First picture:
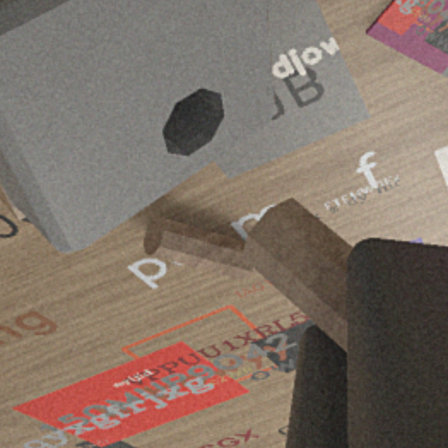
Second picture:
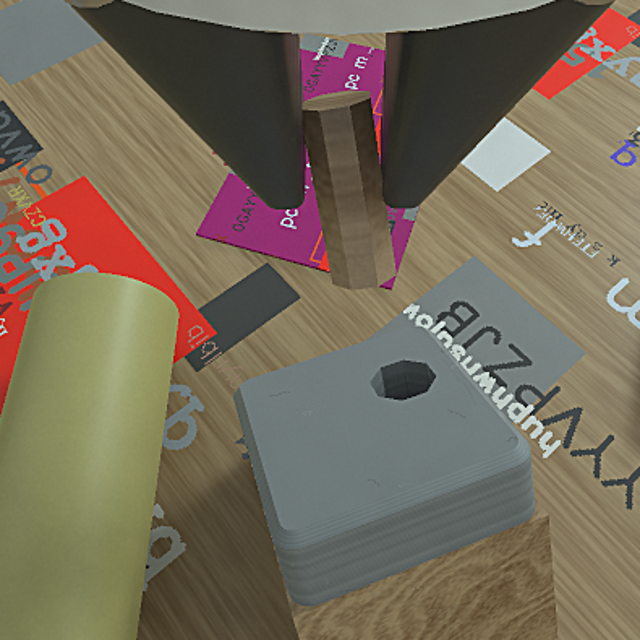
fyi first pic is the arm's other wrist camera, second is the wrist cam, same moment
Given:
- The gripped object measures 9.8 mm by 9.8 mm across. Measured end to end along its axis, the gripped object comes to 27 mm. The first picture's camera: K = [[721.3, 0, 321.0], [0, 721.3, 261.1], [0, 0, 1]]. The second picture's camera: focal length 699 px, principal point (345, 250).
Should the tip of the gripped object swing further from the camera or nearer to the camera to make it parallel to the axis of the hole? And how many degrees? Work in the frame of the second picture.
0.4° further
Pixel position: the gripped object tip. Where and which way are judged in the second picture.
(364, 273)
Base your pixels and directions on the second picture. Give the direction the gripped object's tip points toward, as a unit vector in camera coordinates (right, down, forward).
[0.16, 0.90, 0.41]
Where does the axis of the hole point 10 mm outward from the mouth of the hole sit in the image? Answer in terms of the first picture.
(236, 157)
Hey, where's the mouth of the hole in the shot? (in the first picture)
(194, 123)
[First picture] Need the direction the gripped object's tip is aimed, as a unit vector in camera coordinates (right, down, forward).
[-0.70, -0.60, 0.39]
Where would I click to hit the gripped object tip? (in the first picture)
(273, 231)
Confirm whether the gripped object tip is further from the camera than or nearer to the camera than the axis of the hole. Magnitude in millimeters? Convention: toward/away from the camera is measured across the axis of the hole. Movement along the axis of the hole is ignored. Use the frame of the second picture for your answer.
9 mm nearer
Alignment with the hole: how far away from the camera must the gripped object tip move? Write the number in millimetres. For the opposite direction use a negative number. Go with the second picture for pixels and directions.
+9
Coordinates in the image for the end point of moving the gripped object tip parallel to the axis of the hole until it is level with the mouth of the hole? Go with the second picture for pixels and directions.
(390, 413)
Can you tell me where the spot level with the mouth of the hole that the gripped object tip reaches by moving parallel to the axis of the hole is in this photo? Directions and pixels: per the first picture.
(146, 123)
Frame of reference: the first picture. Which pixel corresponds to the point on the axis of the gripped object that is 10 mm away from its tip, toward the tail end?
(328, 279)
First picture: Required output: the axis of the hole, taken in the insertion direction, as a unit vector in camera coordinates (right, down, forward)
[-0.70, -0.59, 0.41]
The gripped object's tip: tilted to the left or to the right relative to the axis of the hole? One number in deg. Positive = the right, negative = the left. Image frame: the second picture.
-1.0
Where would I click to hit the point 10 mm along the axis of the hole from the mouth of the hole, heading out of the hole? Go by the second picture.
(394, 333)
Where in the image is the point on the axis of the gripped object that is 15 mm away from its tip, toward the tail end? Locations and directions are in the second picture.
(348, 182)
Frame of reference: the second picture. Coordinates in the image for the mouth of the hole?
(402, 379)
